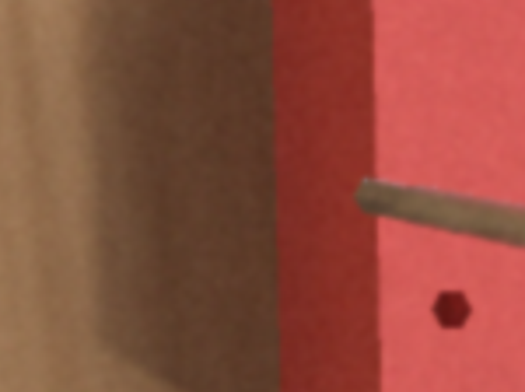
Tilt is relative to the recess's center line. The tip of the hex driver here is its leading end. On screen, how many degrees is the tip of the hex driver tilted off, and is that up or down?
8.4°, up

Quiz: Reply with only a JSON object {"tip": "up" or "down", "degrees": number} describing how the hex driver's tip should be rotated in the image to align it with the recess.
{"tip": "down", "degrees": 8.4}

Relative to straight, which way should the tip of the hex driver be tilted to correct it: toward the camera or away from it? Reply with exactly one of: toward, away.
toward

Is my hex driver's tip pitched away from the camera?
Yes.

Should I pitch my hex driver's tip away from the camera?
No.

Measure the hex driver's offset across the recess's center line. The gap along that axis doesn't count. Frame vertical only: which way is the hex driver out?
Toward the top

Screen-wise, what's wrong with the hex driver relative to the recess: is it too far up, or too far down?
It's too far up on the screen.

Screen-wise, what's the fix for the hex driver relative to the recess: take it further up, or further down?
Take it further down on the screen.

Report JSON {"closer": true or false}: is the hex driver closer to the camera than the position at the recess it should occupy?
{"closer": true}

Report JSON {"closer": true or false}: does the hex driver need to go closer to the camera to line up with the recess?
{"closer": false}

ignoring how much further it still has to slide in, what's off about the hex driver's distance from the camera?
it's too close
